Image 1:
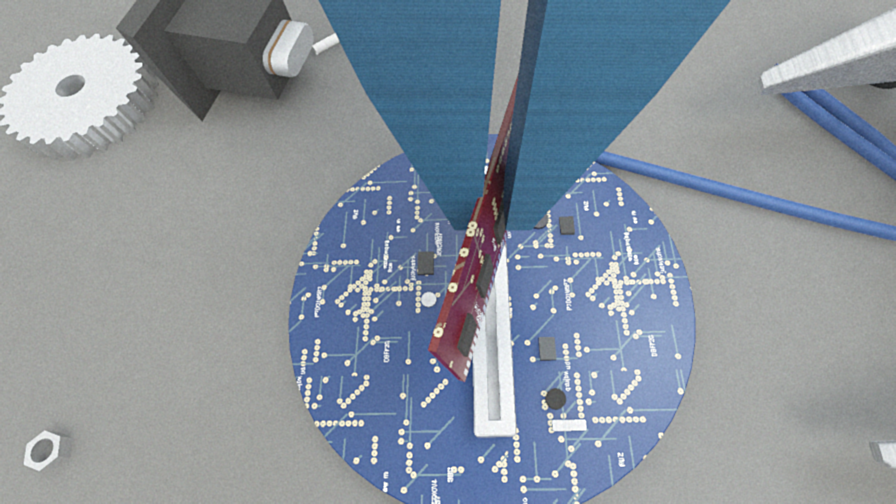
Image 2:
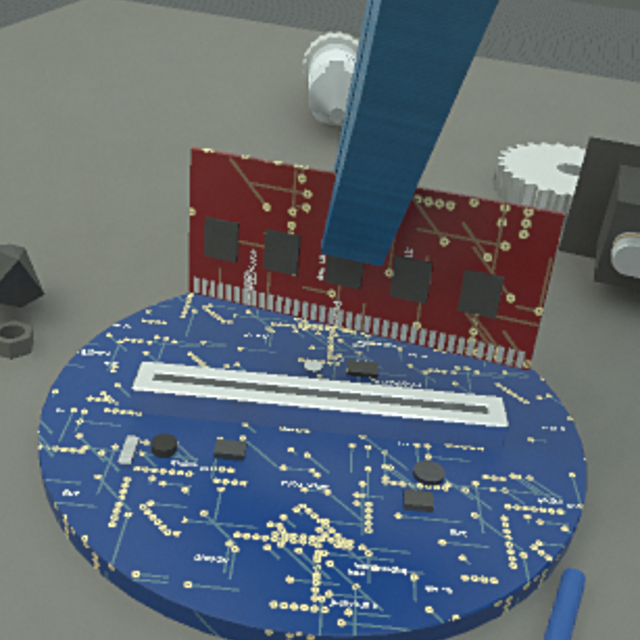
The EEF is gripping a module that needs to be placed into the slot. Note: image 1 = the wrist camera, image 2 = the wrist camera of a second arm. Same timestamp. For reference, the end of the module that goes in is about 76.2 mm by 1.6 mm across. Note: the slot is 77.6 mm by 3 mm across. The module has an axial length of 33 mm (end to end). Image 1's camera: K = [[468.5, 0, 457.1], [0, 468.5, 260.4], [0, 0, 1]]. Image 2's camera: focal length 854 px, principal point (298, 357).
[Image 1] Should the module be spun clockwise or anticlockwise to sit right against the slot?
anticlockwise

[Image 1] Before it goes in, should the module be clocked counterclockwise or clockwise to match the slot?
counterclockwise

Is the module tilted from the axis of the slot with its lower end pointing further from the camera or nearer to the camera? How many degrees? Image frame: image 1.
further, 1°

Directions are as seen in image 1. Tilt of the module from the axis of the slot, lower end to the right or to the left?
right

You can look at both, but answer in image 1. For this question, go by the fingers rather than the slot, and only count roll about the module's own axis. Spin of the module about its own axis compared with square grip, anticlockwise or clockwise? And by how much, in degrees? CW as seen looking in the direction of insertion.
clockwise, 17°

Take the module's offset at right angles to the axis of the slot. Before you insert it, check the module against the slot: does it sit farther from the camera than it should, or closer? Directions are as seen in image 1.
Farther

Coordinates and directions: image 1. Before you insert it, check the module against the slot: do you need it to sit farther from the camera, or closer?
Closer

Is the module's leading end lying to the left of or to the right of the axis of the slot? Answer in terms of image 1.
right

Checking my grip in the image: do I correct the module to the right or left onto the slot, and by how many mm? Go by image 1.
Left, 3 mm
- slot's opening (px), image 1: (489, 283)
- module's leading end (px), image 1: (503, 240)
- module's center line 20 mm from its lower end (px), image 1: (496, 201)
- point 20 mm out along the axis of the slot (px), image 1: (490, 256)
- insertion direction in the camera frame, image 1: [0.06, 0.41, 0.91]
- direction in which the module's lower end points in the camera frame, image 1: [0.17, 0.39, 0.90]
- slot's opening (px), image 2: (320, 392)
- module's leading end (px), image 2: (349, 328)
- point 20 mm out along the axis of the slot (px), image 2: (329, 318)
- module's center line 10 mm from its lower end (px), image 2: (354, 284)
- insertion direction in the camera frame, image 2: [-0.08, 0.83, 0.56]
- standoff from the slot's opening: 20 mm
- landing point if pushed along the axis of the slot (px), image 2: (339, 403)
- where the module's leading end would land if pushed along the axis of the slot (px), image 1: (501, 269)
